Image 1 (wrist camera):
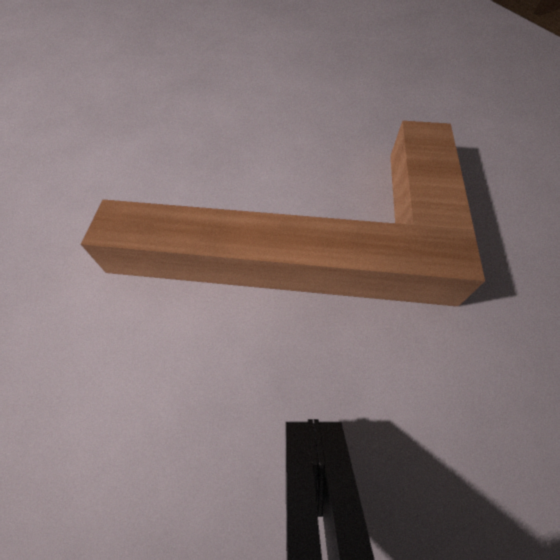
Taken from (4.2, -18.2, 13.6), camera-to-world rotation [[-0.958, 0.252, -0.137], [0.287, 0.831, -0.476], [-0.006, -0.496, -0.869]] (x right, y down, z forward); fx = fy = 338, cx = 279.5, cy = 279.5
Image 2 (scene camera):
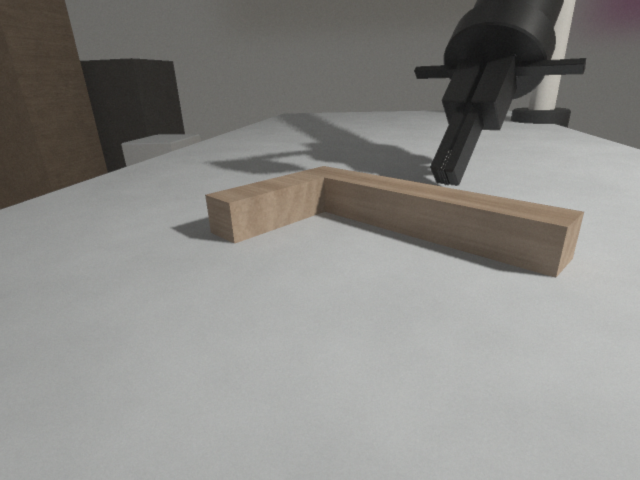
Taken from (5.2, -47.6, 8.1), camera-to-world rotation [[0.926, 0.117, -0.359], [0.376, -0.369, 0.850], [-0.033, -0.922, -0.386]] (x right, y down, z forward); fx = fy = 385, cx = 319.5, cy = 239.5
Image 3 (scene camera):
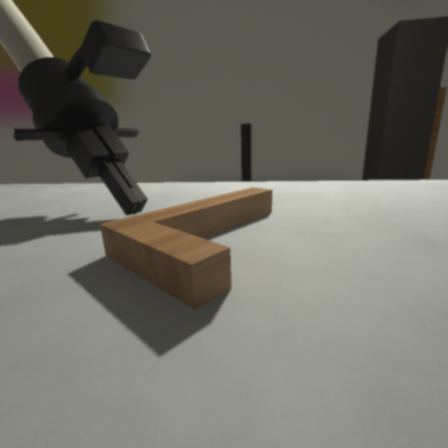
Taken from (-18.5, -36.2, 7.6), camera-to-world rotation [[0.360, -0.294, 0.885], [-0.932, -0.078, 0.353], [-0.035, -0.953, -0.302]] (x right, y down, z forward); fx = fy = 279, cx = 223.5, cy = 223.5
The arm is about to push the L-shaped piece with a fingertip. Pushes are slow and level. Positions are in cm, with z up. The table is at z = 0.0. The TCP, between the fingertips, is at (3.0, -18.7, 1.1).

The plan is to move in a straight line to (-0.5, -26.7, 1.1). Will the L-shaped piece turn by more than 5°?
No

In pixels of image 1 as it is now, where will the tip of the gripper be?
(326, 235)

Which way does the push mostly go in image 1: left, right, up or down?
up

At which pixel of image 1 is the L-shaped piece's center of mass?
(327, 231)
